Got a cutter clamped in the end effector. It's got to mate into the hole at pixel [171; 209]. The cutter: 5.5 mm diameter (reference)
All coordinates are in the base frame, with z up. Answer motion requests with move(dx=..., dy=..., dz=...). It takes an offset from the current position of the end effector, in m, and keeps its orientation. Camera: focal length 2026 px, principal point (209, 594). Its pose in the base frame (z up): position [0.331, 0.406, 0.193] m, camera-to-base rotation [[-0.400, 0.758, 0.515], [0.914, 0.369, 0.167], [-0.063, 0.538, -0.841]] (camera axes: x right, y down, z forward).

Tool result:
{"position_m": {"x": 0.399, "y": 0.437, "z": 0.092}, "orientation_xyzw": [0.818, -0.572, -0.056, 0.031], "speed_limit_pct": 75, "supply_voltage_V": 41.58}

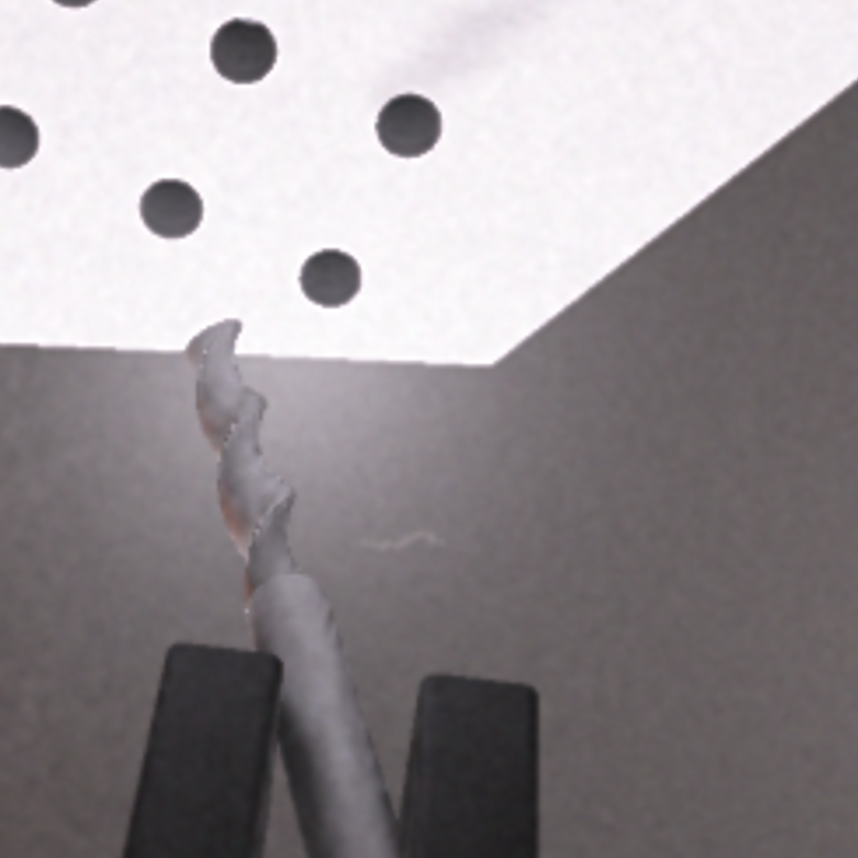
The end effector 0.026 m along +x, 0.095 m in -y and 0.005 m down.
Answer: move(dx=0.026, dy=-0.095, dz=-0.005)
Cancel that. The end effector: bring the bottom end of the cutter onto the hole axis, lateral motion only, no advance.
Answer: move(dx=-0.001, dy=-0.006, dz=0.000)
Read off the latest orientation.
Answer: [0.818, -0.572, -0.056, 0.031]
